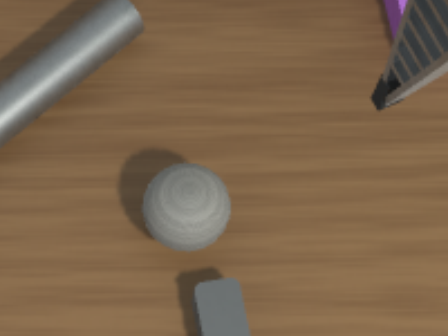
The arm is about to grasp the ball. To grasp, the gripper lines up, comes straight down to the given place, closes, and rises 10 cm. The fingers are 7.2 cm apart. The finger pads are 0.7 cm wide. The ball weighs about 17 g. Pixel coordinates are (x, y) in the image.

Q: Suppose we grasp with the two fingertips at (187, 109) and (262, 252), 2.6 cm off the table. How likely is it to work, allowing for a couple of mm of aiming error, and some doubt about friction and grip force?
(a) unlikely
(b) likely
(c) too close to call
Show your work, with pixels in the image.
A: Way in: clear.
The fingers overlap it by 0.4 cm from their tips.
They meet a corner or a slope.
That's too steep for friction to hold.
Answer: a
